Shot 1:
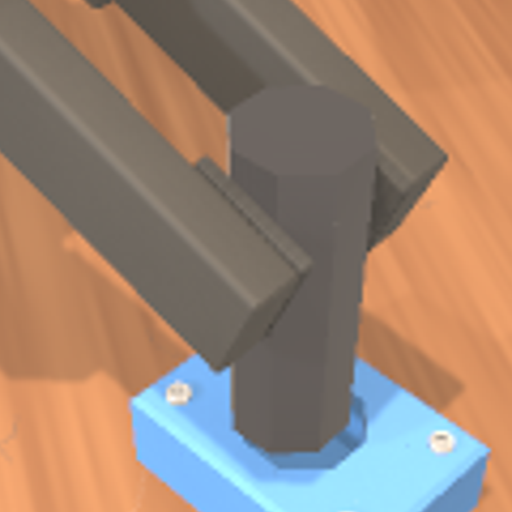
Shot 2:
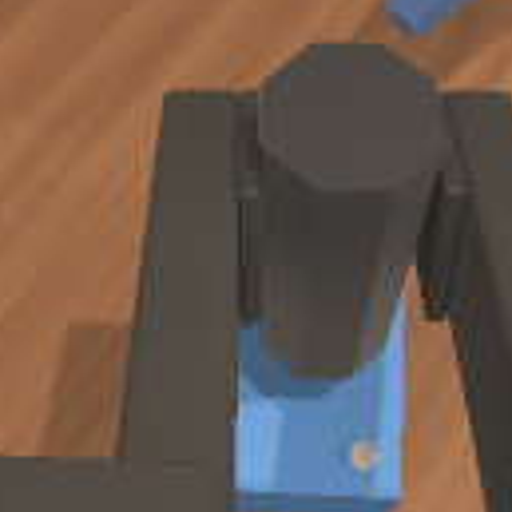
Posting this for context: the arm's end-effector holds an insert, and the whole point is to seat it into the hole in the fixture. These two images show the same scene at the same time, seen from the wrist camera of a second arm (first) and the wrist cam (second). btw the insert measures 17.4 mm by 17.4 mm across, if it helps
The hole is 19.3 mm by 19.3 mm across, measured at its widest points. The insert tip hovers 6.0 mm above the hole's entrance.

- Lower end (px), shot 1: (289, 408)
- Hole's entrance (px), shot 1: (304, 420)
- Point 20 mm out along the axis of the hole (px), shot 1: (308, 331)
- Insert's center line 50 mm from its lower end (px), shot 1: (301, 131)
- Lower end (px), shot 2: (322, 320)
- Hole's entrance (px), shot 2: (294, 335)
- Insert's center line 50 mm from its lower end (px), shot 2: (351, 115)
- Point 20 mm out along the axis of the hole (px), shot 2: (301, 275)
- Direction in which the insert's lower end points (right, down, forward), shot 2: [0.00, 0.55, 0.84]
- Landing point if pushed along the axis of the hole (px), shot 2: (319, 336)
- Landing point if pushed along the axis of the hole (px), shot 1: (288, 433)
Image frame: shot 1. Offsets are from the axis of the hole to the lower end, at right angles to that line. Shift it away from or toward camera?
Away
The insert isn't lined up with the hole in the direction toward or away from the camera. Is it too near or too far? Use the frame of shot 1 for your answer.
Too near
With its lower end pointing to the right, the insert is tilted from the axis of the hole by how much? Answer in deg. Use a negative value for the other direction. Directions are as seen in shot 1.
-1
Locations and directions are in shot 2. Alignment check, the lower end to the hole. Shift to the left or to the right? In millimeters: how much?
Left, 3.6 mm
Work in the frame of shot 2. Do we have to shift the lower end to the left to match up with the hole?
Yes
